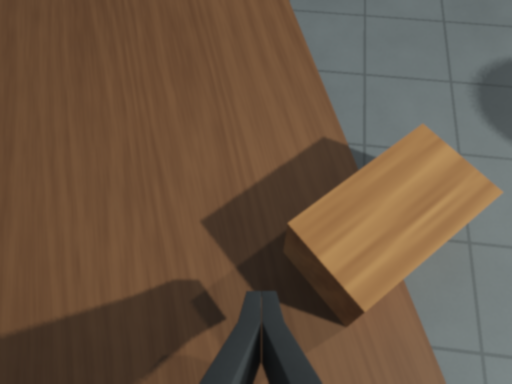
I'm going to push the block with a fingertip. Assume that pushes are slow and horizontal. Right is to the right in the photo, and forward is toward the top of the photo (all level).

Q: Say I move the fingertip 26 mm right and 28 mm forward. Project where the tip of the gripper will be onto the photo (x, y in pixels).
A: (328, 236)

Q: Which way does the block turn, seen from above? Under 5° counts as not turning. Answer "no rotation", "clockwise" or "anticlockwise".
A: clockwise
